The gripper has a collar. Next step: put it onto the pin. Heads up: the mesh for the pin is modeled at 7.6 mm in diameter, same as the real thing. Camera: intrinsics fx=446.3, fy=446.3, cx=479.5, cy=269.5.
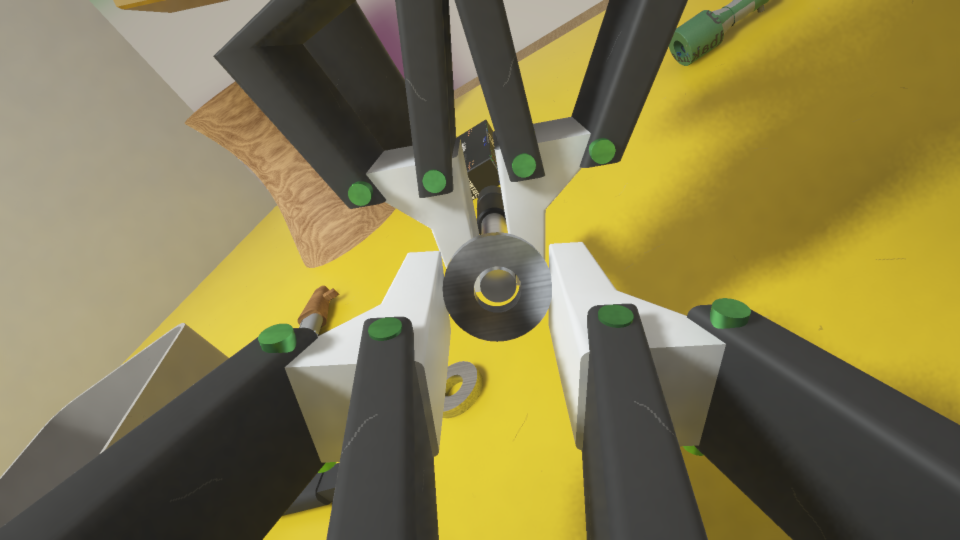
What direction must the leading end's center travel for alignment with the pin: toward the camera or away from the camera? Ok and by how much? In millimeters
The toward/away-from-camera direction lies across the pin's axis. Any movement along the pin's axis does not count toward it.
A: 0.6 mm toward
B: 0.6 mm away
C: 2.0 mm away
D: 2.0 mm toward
C
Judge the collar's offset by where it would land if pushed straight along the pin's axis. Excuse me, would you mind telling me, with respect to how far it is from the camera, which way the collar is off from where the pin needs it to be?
Too near the camera
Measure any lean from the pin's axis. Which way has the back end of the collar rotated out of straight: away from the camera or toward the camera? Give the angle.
Toward the camera, 10.5°
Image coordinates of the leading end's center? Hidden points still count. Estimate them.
[496, 284]
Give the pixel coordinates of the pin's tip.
[498, 286]
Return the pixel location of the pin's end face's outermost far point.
[499, 302]
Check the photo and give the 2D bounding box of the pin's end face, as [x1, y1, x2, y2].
[480, 269, 516, 302]
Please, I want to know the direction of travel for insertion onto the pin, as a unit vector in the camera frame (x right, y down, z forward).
[0.01, -0.39, 0.92]
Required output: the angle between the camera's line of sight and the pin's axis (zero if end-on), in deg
25.3 degrees
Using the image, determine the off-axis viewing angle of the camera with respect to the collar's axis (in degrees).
14.5 degrees
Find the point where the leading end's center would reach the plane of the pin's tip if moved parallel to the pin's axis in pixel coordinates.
[496, 277]
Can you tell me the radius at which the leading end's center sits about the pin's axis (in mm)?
2.0 mm
